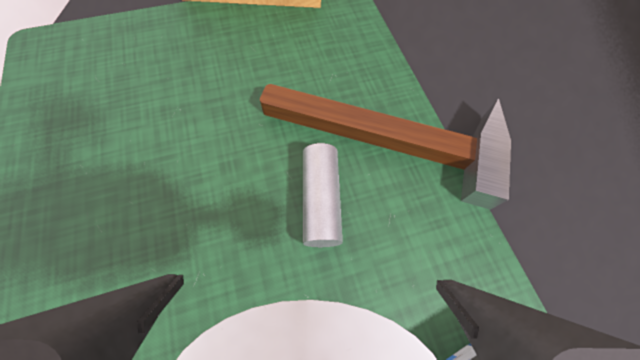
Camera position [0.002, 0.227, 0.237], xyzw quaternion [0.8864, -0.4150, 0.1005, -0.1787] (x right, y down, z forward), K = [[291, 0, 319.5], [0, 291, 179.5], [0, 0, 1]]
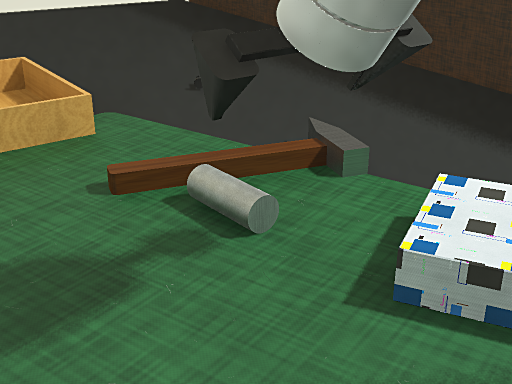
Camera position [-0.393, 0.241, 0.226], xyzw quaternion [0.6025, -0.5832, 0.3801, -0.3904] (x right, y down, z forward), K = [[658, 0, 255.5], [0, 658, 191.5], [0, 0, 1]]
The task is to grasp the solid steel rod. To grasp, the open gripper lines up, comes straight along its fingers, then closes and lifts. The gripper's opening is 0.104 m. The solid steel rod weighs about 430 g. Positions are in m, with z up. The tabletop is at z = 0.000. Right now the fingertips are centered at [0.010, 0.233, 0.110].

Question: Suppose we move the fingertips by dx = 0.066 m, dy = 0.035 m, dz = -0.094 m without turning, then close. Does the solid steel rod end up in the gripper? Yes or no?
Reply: Yes

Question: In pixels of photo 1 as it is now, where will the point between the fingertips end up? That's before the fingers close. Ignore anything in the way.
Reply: [331, 195]

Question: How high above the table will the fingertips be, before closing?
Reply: 0.016 m

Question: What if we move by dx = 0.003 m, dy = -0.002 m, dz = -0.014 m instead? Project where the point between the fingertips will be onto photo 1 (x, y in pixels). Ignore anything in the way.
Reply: [318, 280]

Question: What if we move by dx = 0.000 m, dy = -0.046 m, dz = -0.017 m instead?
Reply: [393, 356]
